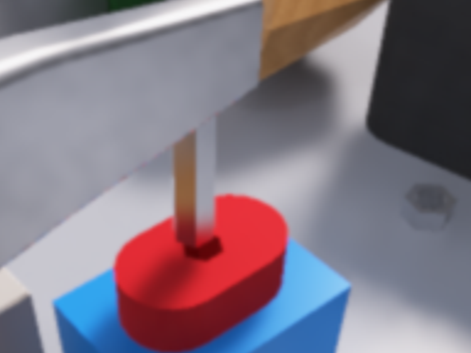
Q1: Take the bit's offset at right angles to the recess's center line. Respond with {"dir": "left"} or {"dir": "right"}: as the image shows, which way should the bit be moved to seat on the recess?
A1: {"dir": "right"}
